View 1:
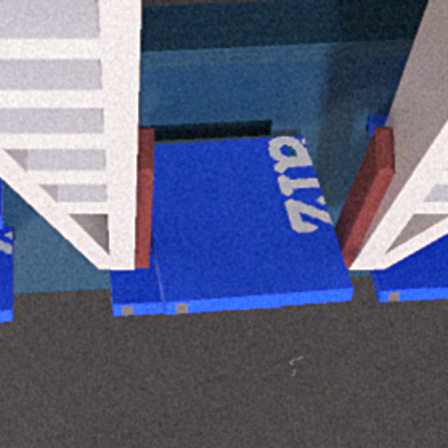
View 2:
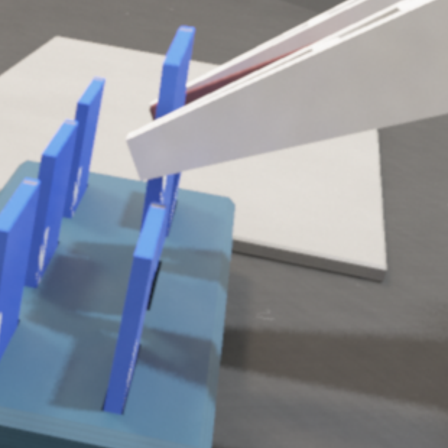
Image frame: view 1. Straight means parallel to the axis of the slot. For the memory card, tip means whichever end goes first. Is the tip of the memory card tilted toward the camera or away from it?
toward

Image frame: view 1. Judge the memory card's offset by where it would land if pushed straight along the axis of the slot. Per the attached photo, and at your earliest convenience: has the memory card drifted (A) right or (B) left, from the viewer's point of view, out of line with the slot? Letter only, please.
A

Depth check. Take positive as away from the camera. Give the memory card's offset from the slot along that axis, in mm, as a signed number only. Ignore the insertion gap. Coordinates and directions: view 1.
+0.8

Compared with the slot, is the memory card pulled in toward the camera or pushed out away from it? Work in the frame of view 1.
Pushed out

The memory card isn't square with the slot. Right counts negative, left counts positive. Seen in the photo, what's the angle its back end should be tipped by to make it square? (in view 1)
3°

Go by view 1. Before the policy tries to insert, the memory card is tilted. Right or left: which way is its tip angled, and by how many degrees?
Left, 3 degrees
